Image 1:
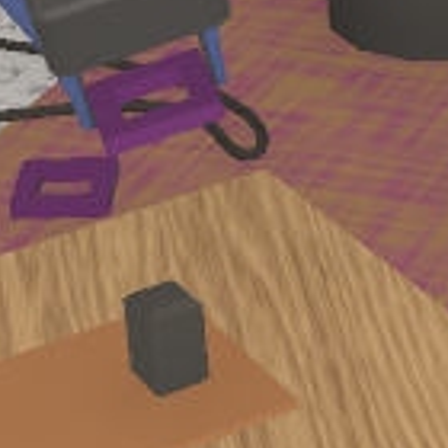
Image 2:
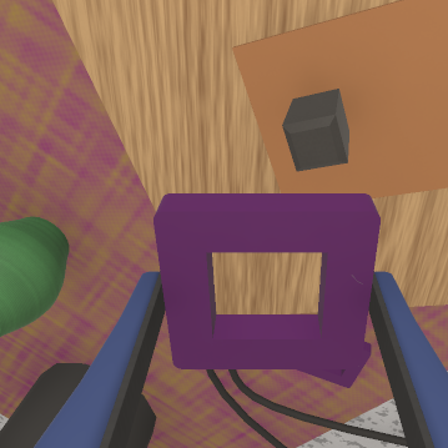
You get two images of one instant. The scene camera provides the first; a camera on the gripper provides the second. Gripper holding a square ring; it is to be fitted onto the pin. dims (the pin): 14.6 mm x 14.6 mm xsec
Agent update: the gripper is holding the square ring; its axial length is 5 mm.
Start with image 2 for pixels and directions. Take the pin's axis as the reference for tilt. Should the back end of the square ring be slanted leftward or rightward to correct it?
It should be slanted leftward.

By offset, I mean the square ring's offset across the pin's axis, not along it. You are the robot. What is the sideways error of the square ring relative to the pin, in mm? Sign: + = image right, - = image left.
-3.1 mm

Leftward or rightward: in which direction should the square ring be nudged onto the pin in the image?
Rightward

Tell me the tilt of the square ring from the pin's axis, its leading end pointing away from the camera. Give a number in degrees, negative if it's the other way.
5

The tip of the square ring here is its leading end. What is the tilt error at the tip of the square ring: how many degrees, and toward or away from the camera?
5° away from the camera

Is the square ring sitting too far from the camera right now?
No

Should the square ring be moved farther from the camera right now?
Yes

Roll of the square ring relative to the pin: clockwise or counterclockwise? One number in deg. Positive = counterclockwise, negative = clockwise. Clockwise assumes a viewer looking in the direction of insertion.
-17
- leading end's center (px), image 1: (156, 109)
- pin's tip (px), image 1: (162, 294)
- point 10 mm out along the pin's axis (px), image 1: (158, 258)
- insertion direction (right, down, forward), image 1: [0.06, 0.94, 0.35]
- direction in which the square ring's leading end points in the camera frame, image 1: [0.24, 0.88, 0.42]
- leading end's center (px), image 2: (267, 275)
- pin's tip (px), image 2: (314, 147)
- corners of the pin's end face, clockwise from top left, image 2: (290, 133), (329, 125), (338, 161), (300, 168)
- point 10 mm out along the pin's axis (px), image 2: (310, 166)
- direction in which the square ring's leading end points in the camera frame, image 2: [0.00, -0.42, 0.91]
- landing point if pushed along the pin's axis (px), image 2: (306, 130)
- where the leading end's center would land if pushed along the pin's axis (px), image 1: (175, 302)

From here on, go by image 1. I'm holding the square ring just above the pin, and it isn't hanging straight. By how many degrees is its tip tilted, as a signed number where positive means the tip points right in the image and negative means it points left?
11°

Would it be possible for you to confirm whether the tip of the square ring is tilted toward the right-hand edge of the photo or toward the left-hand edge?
It is tilted toward the right-hand edge.
